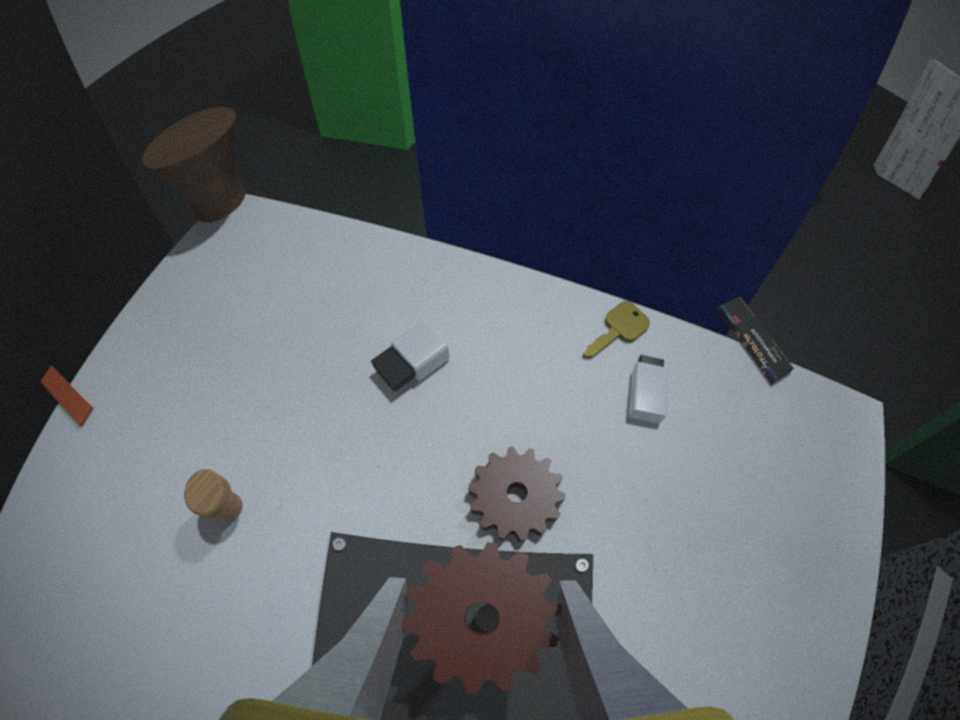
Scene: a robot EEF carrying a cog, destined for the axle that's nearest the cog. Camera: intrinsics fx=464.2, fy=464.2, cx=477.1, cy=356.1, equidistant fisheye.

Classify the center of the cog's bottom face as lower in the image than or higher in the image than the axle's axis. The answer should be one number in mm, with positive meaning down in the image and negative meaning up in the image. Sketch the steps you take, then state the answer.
Leading end at [481, 617], axle at [490, 617]
Gap along the axis ≈ 11.0 mm
Pushed straight on, it lands at [481, 617]
Its miss has a component of 0.9 px up in the image
Scale that way ≈ 3.08 px/mm
Offset = 0.9 / 3.08 = 0.3 mm
Answer: -0.3
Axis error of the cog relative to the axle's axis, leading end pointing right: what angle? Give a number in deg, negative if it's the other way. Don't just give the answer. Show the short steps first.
Leading end at [481, 617]
10 mm back along its center line: [481, 618]
If it were straight, that would be at [481, 618]
The difference has a component of 0.0 px left
At about 3.78 px/mm, that's 0.0 / 3.78 = 0.0 mm
Its back end leans asin(0.0 / 10) = 0° that way
Answer: 0
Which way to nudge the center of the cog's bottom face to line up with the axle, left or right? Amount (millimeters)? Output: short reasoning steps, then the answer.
Leading end at [481, 617], axle at [490, 617]
Gap along the axis ≈ 11.0 mm
Pushed straight on, it lands at [481, 617]
Its miss has a component of 8.5 px left
Scale that way ≈ 3.25 px/mm
Offset = 8.5 / 3.25 = 2.6 mm
Answer: 2.6 mm right
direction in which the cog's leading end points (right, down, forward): [0.01, 0.52, 0.86]
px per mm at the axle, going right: 3.3
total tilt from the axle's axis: 0 deg
